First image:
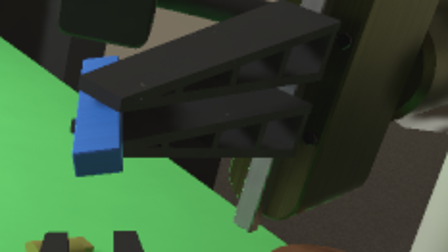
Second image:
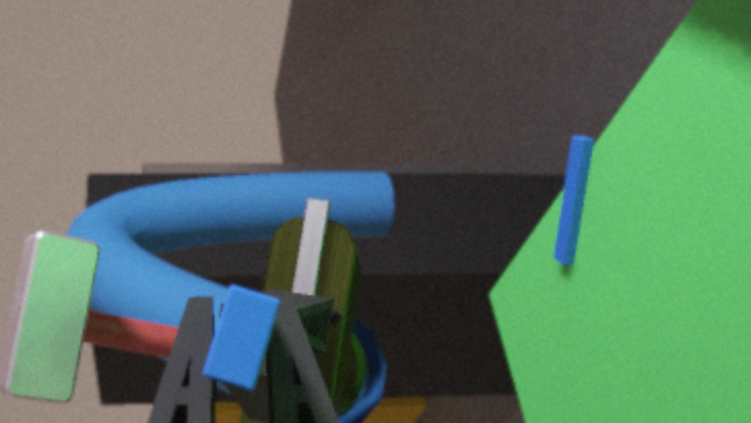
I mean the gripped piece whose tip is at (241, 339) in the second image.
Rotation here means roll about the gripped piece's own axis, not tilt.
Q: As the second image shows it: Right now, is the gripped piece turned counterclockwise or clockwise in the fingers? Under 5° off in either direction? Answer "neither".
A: clockwise
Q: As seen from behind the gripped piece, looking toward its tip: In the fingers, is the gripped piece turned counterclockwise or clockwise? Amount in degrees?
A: clockwise, 18°
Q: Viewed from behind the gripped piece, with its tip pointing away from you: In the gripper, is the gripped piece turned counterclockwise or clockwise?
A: clockwise
